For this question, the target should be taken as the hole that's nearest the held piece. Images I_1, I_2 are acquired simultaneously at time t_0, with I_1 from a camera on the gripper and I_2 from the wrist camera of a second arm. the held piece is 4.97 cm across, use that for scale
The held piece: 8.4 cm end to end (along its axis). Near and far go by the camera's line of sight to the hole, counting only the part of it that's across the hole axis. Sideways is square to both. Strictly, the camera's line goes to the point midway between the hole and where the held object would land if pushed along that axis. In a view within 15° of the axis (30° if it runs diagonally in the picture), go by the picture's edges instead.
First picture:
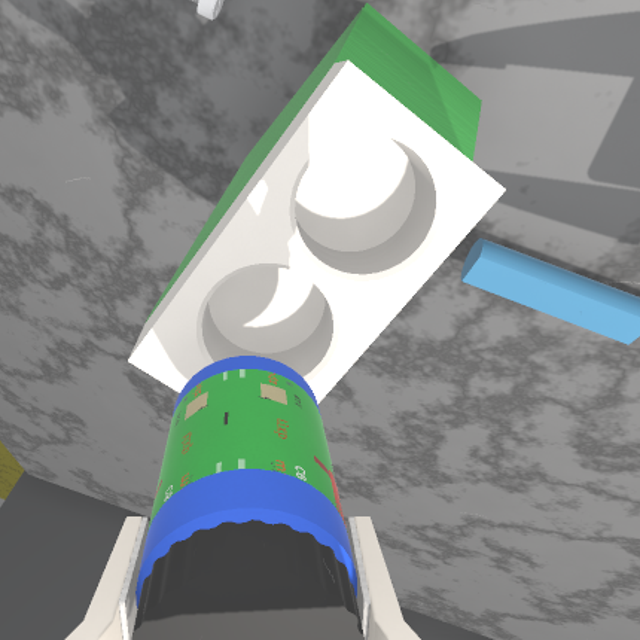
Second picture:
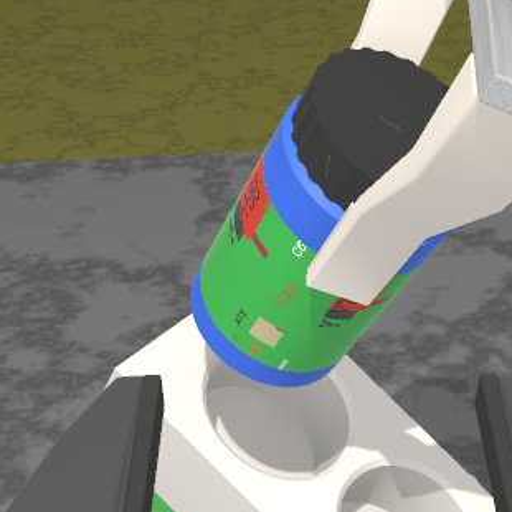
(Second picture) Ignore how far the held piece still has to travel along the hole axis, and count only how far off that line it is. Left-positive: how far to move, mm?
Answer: -19.7 mm
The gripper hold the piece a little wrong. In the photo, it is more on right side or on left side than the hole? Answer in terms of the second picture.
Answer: Left side
